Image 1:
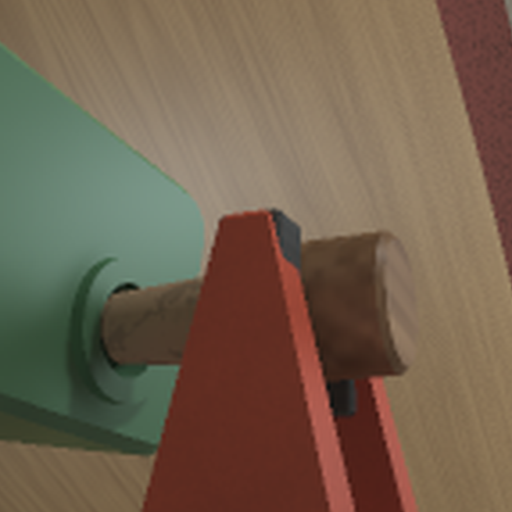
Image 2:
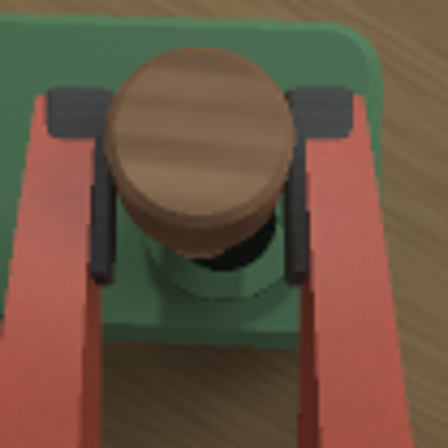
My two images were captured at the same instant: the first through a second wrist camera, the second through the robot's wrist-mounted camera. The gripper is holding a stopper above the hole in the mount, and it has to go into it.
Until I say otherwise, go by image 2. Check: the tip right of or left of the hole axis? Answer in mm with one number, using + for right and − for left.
-3.2

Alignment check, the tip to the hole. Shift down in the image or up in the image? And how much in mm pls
up, 0.4 mm

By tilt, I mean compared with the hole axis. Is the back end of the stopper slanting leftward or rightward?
It slants rightward.

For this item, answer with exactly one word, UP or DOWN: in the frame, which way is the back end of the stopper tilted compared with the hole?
UP

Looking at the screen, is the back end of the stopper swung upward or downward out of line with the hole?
upward
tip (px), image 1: (120, 328)
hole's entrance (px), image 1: (130, 330)
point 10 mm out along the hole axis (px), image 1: (187, 330)
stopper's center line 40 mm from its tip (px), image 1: (397, 302)
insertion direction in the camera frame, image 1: [-0.90, 0.10, 0.43]
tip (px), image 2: (199, 222)
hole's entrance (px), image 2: (224, 219)
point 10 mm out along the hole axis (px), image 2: (219, 208)
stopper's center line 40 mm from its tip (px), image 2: (199, 133)
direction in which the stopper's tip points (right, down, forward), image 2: [0.00, 0.41, 0.91]
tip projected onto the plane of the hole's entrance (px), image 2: (200, 222)
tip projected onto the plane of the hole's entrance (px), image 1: (116, 328)

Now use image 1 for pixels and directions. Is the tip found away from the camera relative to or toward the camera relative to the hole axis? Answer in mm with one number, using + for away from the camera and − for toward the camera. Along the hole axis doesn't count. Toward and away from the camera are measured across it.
-3.2

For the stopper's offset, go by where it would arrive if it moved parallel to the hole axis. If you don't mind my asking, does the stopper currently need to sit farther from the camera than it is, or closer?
farther

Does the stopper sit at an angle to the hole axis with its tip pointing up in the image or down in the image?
down
